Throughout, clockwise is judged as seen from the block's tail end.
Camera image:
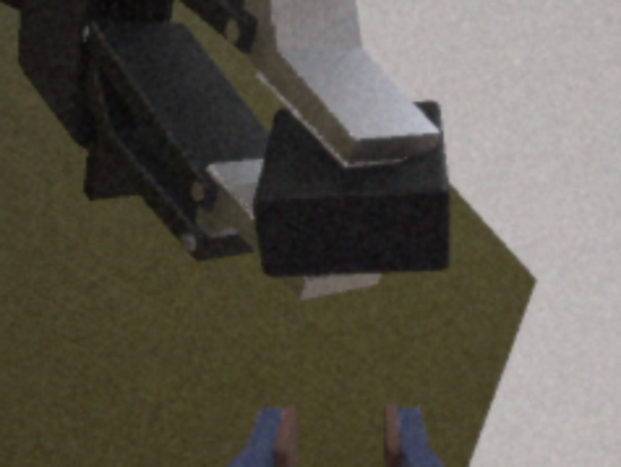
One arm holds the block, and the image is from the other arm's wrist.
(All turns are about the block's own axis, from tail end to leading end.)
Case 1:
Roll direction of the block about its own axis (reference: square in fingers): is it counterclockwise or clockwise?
clockwise

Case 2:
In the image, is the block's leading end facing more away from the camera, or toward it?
toward
